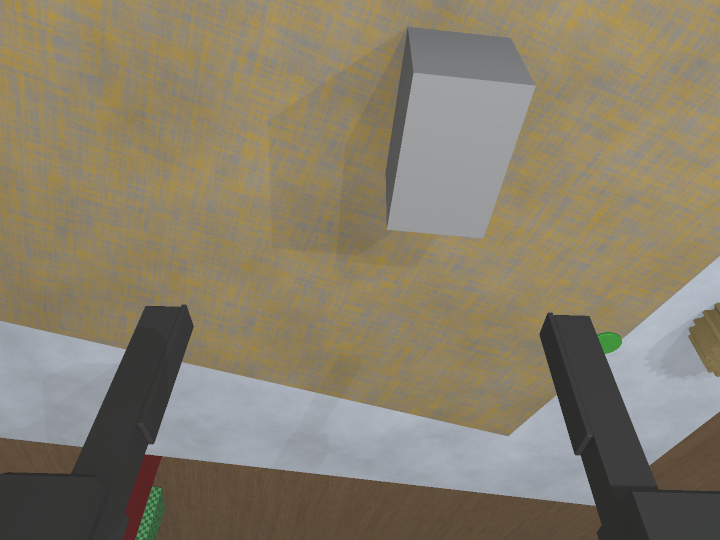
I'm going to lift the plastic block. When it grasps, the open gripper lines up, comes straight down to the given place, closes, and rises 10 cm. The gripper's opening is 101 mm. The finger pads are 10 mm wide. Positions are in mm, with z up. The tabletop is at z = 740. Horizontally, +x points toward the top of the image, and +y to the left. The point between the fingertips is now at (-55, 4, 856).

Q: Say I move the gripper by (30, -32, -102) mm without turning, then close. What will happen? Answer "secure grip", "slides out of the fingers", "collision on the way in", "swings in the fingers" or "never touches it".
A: secure grip

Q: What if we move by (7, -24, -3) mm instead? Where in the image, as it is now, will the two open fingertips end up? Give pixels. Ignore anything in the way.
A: (273, 291) and (633, 299)

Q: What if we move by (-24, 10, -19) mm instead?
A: (192, 319) and (484, 325)

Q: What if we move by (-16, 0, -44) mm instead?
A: (231, 254) and (504, 260)

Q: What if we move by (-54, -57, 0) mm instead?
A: (382, 418) and (665, 425)

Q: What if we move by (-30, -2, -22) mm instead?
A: (230, 325) and (512, 332)

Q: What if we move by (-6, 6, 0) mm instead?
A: (176, 327) and (519, 335)

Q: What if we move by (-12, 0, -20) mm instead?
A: (214, 295) and (519, 302)

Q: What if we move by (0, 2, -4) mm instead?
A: (188, 305) and (534, 313)
